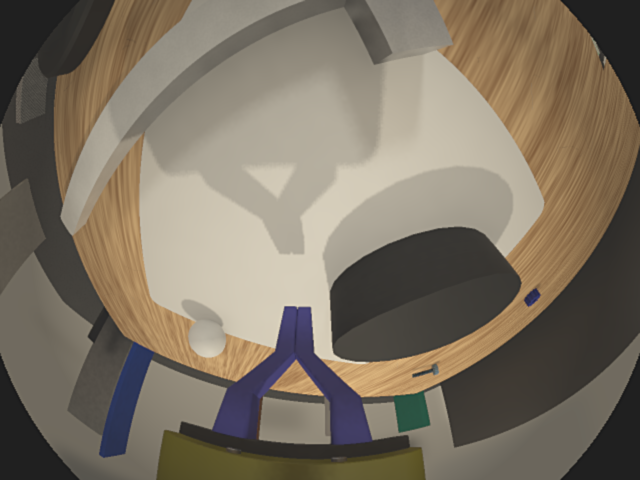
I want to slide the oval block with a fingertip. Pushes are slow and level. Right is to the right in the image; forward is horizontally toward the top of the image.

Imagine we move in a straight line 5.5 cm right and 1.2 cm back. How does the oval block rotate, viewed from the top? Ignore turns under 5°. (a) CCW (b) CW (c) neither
a
